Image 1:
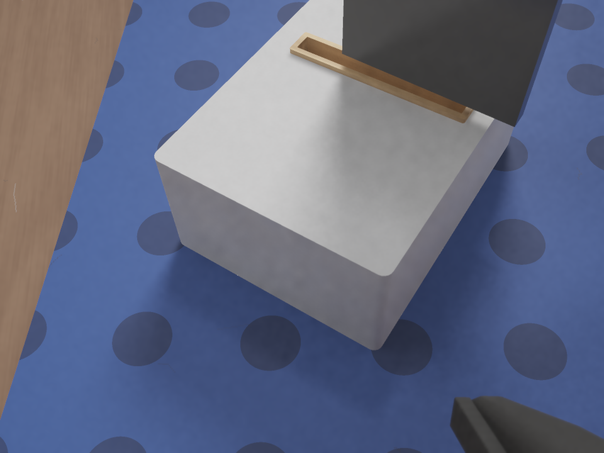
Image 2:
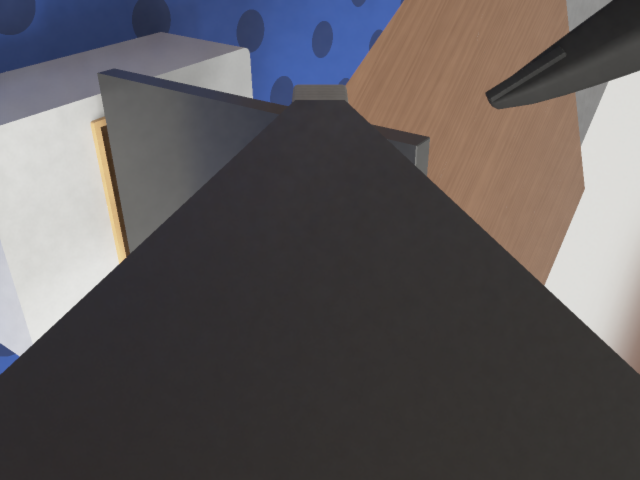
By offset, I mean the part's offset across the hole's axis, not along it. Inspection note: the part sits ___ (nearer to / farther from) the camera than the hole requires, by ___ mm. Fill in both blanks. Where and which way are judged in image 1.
Nearer to, 5.6 mm

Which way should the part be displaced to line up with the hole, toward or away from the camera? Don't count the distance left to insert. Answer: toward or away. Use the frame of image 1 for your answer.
away

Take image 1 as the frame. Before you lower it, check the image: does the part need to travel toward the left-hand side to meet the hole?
Yes

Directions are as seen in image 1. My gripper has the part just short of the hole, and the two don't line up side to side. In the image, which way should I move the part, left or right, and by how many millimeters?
Left, 14.0 mm

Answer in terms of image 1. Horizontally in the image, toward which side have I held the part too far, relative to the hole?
The right.
